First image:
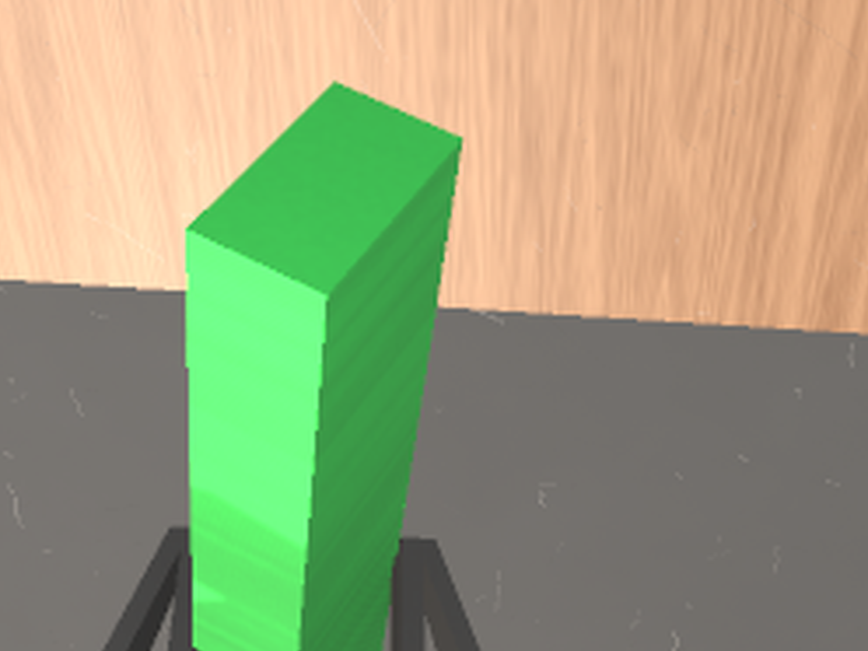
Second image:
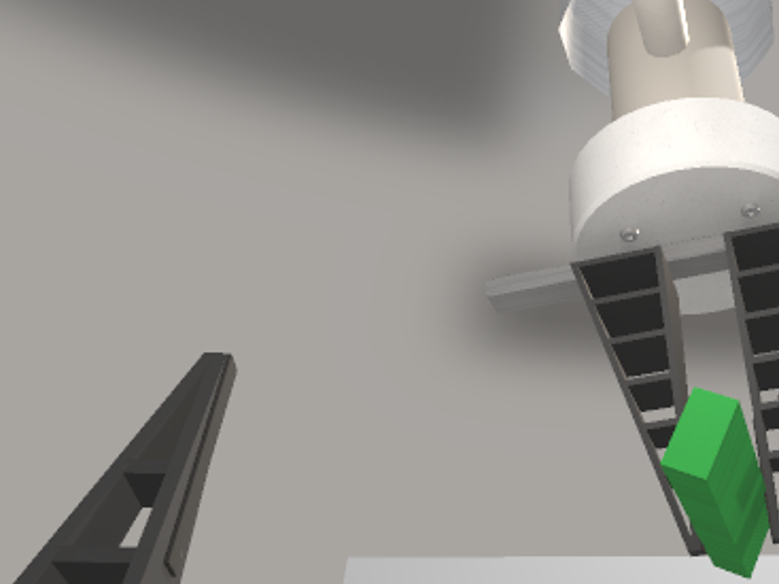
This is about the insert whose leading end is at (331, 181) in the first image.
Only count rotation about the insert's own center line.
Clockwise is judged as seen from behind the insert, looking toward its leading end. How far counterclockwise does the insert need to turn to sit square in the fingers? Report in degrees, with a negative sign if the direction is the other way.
-29
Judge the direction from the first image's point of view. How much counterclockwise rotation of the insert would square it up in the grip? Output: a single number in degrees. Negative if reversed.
29
